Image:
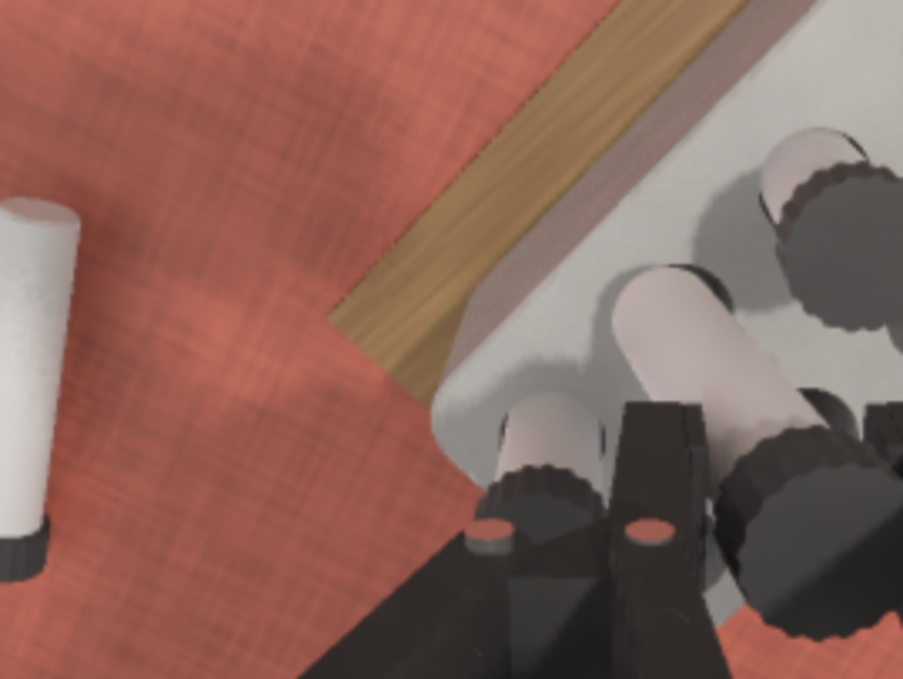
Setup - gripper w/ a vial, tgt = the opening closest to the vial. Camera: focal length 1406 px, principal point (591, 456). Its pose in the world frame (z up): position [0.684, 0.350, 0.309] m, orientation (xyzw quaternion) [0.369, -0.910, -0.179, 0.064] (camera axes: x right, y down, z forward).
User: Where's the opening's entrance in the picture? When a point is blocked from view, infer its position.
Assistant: (679, 317)

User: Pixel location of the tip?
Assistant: (663, 316)

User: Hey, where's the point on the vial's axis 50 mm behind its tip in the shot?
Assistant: (743, 428)

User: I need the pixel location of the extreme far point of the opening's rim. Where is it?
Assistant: (686, 369)

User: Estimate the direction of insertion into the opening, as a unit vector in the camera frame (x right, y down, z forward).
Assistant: [0.02, -0.37, 0.93]

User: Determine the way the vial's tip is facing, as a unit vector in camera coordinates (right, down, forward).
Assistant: [-0.17, -0.39, 0.91]

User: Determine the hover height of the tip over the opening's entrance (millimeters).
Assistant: 11.0 mm

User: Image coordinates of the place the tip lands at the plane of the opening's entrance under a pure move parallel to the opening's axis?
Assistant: (661, 298)

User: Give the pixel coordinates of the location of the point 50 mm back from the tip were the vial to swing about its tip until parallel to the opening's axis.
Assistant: (674, 423)

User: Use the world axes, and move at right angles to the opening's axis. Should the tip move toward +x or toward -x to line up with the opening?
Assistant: -x

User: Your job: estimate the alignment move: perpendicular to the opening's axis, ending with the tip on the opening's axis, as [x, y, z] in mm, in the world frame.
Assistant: [-4.7, 0.2, 0.0]

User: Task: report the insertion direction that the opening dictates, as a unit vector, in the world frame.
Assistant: [0.00, 0.00, -1.00]

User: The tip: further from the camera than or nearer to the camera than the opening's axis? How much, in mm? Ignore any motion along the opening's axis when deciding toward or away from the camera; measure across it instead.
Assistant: Nearer, 3.8 mm

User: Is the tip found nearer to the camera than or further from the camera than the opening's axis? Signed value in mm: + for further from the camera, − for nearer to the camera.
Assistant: -3.8

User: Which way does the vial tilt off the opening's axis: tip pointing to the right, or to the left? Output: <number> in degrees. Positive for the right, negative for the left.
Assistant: -10

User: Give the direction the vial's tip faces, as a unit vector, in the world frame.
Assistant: [0.14, 0.11, -0.98]

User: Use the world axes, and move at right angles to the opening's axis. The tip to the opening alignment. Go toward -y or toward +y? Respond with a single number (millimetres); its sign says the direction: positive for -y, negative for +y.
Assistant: -0.2

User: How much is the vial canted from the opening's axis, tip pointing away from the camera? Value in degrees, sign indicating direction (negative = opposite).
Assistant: -3
